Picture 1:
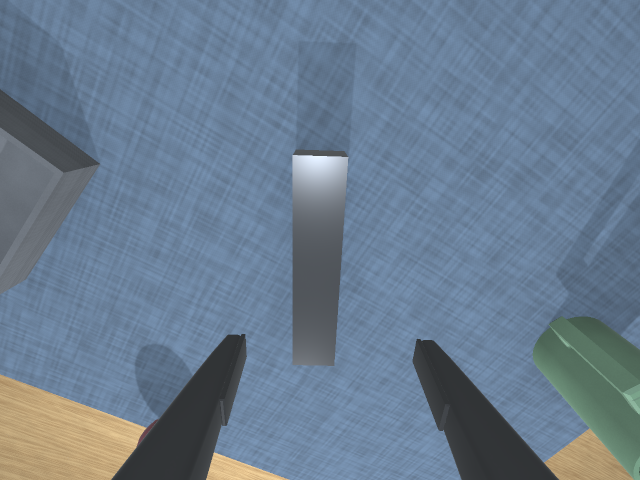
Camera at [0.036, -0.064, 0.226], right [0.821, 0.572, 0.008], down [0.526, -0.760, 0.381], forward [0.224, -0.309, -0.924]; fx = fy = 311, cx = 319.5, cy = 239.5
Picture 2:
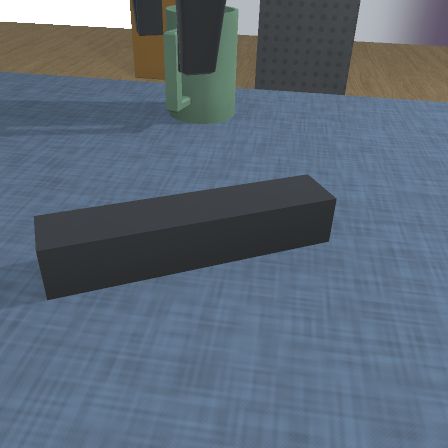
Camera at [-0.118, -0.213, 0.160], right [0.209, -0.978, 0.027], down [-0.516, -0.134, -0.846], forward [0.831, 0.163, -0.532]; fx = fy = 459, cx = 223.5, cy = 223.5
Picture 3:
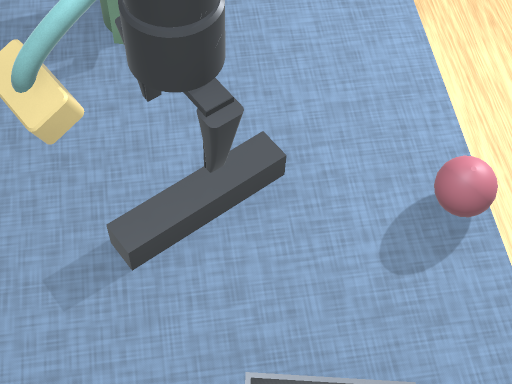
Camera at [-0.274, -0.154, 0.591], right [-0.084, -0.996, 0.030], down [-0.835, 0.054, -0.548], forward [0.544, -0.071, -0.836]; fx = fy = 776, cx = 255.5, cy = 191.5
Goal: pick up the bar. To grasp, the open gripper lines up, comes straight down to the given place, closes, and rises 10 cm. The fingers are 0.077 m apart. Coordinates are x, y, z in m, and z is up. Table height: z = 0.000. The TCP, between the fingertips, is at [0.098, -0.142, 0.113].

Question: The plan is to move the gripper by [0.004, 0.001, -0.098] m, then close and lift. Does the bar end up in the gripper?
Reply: Yes

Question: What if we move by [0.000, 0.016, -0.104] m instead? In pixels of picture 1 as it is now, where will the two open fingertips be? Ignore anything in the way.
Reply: [286, 234] and [388, 238]

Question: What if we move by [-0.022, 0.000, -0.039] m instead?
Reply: [225, 278] and [364, 283]

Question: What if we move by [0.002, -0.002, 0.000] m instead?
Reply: [249, 350] and [415, 354]

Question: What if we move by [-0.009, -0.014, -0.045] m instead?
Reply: [238, 301] and [366, 305]

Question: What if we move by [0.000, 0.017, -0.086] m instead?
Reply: [284, 243] and [395, 247]

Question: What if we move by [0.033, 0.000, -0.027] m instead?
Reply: [307, 338] and [444, 342]

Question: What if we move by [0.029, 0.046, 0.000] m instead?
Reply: [357, 305] and [533, 311]

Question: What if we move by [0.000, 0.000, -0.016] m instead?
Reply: [252, 322] and [404, 327]
